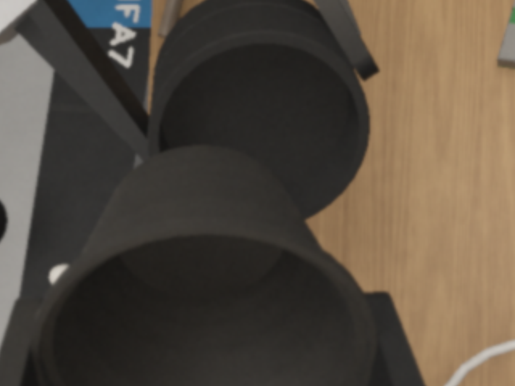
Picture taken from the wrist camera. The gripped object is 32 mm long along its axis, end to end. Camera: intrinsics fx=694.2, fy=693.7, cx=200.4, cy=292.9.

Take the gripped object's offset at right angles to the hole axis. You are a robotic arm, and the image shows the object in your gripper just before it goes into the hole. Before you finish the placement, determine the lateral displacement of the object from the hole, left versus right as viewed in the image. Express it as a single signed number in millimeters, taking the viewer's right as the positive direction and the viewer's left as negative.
-12 mm

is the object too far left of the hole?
yes

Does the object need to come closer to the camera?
Yes.

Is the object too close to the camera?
No.

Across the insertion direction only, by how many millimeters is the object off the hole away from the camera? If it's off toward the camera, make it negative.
+1 mm
